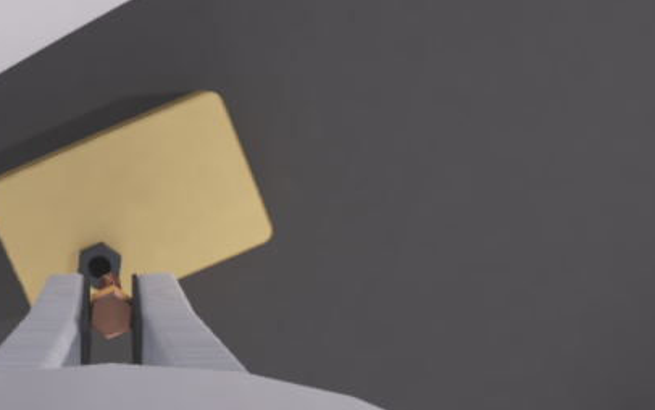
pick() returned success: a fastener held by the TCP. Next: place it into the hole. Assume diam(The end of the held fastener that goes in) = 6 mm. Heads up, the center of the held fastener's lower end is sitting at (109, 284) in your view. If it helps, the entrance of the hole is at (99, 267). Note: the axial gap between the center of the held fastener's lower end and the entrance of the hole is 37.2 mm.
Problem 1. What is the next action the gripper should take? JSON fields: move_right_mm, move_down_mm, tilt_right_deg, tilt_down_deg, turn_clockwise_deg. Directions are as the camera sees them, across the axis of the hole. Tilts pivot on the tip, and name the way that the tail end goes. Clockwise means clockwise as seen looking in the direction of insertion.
{"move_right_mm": -2.9, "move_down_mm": 4.7, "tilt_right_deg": 0, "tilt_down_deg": 3, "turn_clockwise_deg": 0}
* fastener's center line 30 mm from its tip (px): (111, 314)
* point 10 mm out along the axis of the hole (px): (99, 275)
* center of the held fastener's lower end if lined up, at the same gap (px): (98, 302)
